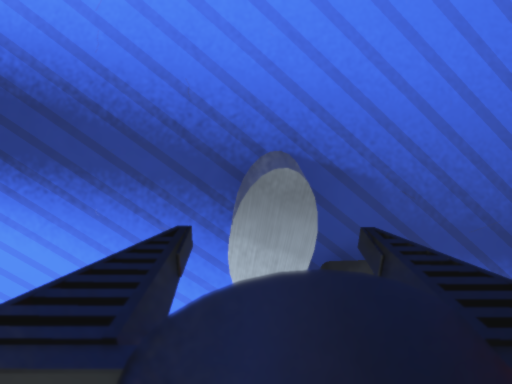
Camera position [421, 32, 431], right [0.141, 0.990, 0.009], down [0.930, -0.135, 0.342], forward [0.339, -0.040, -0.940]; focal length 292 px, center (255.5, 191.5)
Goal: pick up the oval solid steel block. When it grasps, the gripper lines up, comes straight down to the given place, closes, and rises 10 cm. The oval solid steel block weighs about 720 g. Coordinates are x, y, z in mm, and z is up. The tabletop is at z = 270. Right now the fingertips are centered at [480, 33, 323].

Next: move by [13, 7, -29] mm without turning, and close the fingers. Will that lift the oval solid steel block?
Yes.
